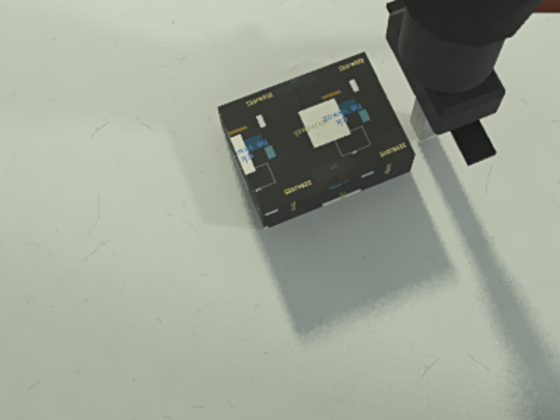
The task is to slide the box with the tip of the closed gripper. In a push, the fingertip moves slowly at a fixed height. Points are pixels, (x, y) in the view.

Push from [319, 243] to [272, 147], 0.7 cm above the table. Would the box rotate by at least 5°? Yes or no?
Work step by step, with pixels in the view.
In the view, it goes mostly up.
The center of mass is at [315, 139]. Projected to the push's height, it's at [315, 144].
The push's line passes left of the center of mass.
Pushing up, left of the center of mass, turns it clockwise.
Answer: Yes
